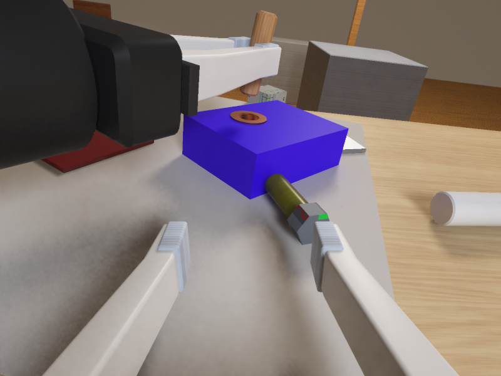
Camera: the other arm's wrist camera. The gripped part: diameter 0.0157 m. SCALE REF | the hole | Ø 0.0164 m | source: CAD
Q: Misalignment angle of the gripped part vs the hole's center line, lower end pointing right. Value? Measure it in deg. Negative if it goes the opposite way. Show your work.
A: Lower end at [248, 93]
50 mm back along its center line: [264, 27]
If it were straight, that would be at [256, 25]
The difference has a component of 7.5 px right
At about 1.36 px/mm, that's 7.5 / 1.36 = 5.5 mm
Its top leans asin(5.5 / 50) = 6° that way, so its lower end points left
So: -6
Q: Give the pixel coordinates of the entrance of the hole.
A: [248, 116]
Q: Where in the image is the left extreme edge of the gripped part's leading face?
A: [241, 91]
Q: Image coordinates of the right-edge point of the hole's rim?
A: [258, 117]
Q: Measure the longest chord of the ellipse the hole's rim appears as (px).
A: 19
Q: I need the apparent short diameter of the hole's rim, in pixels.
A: 6
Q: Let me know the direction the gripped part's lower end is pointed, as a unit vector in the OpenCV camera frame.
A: [-0.23, 0.85, 0.48]
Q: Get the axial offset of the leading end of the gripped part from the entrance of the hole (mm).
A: 19.8
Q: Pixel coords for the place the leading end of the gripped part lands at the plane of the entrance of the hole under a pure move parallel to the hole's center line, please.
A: [245, 117]
